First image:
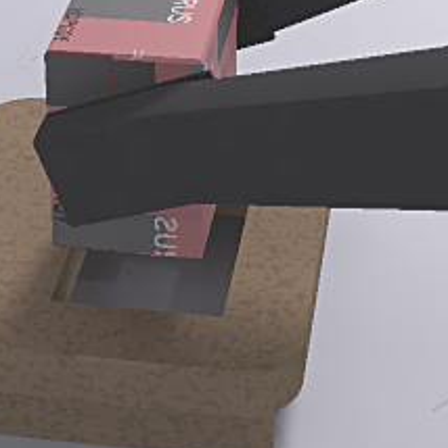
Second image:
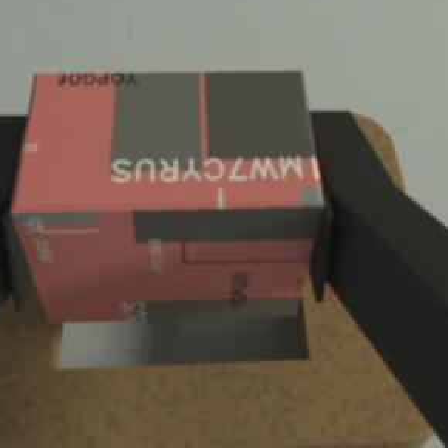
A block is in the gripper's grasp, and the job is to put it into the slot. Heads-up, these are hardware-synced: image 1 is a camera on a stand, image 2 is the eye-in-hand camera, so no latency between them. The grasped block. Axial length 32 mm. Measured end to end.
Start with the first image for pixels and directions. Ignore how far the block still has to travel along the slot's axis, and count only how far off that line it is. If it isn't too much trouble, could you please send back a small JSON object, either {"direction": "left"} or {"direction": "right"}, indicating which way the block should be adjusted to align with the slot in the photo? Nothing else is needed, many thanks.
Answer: {"direction": "right"}
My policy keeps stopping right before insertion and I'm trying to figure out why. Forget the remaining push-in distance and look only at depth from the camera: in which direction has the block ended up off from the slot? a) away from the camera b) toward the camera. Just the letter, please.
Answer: b
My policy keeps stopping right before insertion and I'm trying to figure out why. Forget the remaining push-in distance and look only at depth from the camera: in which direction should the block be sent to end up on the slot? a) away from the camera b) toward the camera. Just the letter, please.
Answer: a
